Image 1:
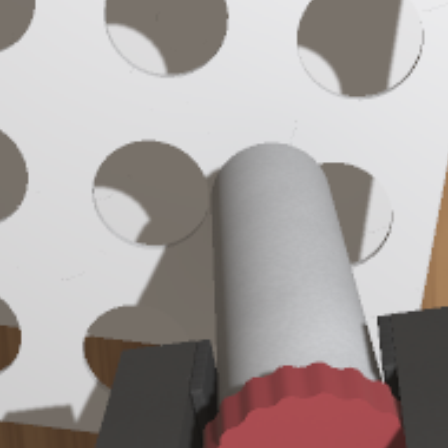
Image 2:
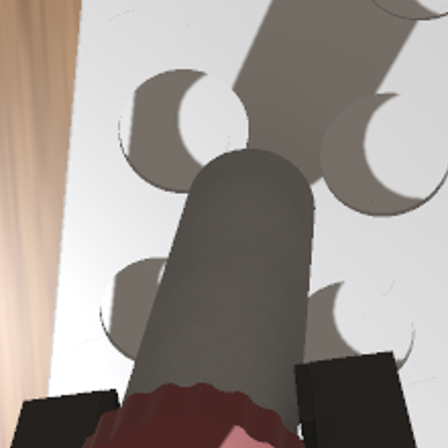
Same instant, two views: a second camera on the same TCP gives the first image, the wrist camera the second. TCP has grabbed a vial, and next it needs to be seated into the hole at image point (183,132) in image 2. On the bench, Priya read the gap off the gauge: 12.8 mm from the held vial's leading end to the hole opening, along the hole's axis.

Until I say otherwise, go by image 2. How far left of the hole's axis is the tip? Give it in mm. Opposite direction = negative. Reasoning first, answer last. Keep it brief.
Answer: Tip at (250, 207), hole at (183, 132)
Gap along the axis ≈ 12.8 mm
Pushed straight in, it lands at (249, 182)
Its miss has a component of 67.0 px right
Scale that way ≈ 5.4 px/mm
Offset = 67.0 / 5.4 = 12.4 mm
Answer: -12.4
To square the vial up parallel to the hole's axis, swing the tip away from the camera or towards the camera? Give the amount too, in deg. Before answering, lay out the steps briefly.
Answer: Tip at (250, 207)
50 mm back along its center line: (226, 334)
If it were straight, that would be at (256, 332)
The difference has a component of 3.5 px away from the camera
At about 6.22 px/mm, that's 3.5 / 6.22 = 0.6 mm
Its rear end leans asin(0.6 / 50) = 1° that way, so its tip points towards the camera
Answer: Away, 1 deg
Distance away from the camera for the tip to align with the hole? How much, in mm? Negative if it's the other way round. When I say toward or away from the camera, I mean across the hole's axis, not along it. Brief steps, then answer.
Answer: Image 2: tip at (250, 207), hole at (183, 132)
Image 1: tip at (270, 196), hole at (332, 217)
Let g be the gap along the axis, d the offset away from image 2's camera, and s the offset to the right in image 2
s ≈ 12.4 mm
In image 2 it looks 12.1 mm out along the axis: 0.31 g + 0.95 d - 0.08 s = 12.1
In image 1 it looks -4.4 mm out along the axis: 0.4 g - 0.92 d - 0.06 s = -4.4
Solving: g = 12.9 mm, d = 9.6 mm
Answer: -9.6
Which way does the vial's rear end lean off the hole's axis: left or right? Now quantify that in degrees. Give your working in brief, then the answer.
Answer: Tip at (250, 207)
50 mm back along its center line: (226, 334)
If it were straight, that would be at (256, 332)
The difference has a component of 30.5 px left
At about 6.97 px/mm, that's 30.5 / 6.97 = 4.4 mm
Its rear end leans asin(4.4 / 50) = 5° that way, so its tip points right
Answer: Left, 5 deg
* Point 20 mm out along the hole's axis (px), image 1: (334, 259)
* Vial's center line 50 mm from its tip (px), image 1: (288, 316)
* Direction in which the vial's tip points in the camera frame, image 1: [-0.01, -0.39, 0.92]
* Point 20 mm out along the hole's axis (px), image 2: (180, 168)
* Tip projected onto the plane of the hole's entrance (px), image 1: (272, 172)
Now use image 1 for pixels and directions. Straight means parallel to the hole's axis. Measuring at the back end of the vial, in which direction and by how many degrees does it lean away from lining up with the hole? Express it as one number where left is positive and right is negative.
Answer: -5°
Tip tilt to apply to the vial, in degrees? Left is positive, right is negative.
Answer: -5°
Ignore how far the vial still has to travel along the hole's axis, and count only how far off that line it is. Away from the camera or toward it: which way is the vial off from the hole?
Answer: toward
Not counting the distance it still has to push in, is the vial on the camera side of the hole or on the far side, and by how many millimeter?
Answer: On the camera side, 9.6 mm.
